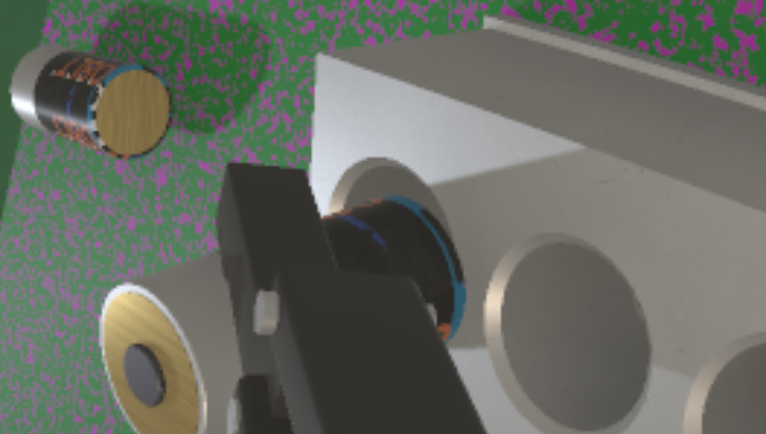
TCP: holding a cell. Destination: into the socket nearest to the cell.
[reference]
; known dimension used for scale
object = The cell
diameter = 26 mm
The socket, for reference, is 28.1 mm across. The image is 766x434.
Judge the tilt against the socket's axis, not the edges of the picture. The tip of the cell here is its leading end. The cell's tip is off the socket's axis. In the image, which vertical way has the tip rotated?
Up
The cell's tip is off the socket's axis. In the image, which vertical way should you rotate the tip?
Down
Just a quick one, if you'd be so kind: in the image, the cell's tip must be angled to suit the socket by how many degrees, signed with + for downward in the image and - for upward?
+4°
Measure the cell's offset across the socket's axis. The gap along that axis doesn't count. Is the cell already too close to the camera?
Yes
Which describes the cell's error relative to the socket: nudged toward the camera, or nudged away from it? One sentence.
It's nudged toward the camera.
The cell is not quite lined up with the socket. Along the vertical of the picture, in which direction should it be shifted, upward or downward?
Upward
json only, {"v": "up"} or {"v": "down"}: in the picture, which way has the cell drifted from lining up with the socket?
{"v": "down"}
